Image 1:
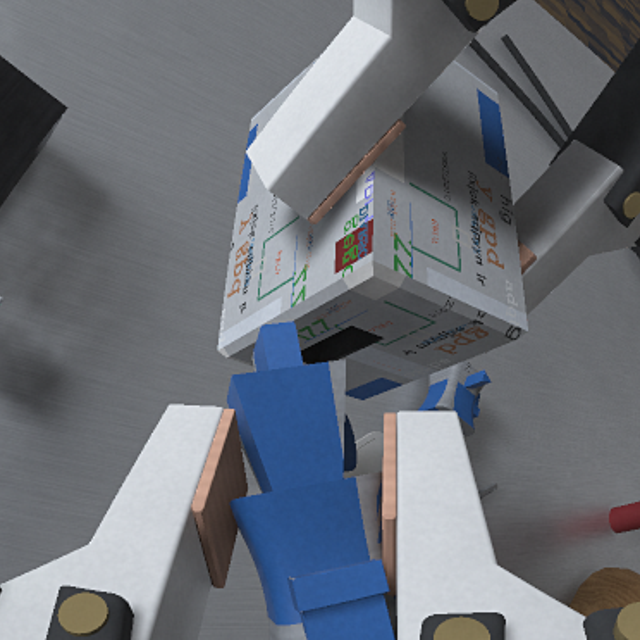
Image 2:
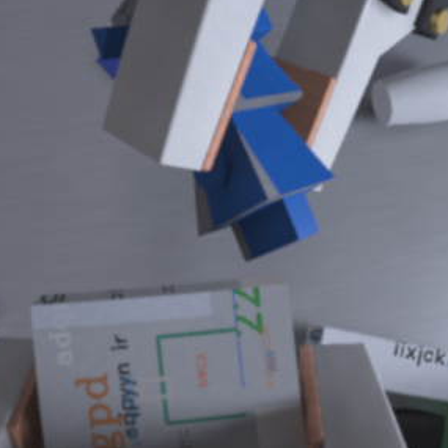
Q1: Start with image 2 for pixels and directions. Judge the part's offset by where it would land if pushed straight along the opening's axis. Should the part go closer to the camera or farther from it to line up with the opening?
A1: Farther

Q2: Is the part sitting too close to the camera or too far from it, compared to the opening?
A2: Too close

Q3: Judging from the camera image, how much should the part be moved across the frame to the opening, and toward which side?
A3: 14.9 mm toward the left

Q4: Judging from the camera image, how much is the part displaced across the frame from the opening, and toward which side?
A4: 14.9 mm toward the right

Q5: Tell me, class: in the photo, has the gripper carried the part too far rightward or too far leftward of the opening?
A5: It has carried it too far rightward.

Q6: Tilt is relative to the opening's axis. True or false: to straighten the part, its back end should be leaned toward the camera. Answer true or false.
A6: false

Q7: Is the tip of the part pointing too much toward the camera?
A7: No

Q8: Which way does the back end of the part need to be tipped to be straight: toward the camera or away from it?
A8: The back end needs to be tipped away from the camera.

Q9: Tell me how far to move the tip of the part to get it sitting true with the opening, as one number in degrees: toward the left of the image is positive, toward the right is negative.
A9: 16°
